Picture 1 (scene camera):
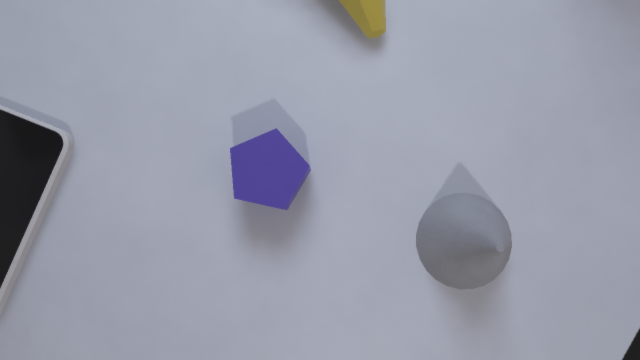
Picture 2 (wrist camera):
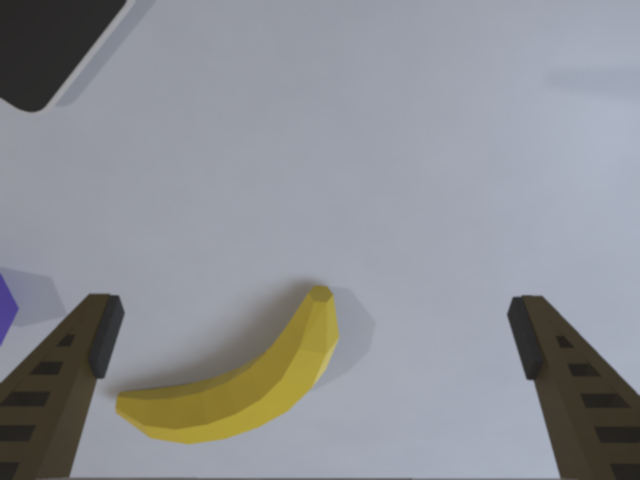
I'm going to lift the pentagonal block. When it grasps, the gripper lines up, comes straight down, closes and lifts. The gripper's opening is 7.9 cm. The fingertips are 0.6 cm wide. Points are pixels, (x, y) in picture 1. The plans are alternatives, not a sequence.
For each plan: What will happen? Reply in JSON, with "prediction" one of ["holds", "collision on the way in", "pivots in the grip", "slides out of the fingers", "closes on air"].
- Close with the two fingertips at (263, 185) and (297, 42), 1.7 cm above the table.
{"prediction": "collision on the way in"}
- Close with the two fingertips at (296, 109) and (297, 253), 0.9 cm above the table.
{"prediction": "slides out of the fingers"}
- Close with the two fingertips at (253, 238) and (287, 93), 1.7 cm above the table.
{"prediction": "holds"}
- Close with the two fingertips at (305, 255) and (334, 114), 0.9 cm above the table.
{"prediction": "closes on air"}
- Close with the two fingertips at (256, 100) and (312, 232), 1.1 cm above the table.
{"prediction": "holds"}
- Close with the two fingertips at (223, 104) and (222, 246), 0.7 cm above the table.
{"prediction": "closes on air"}
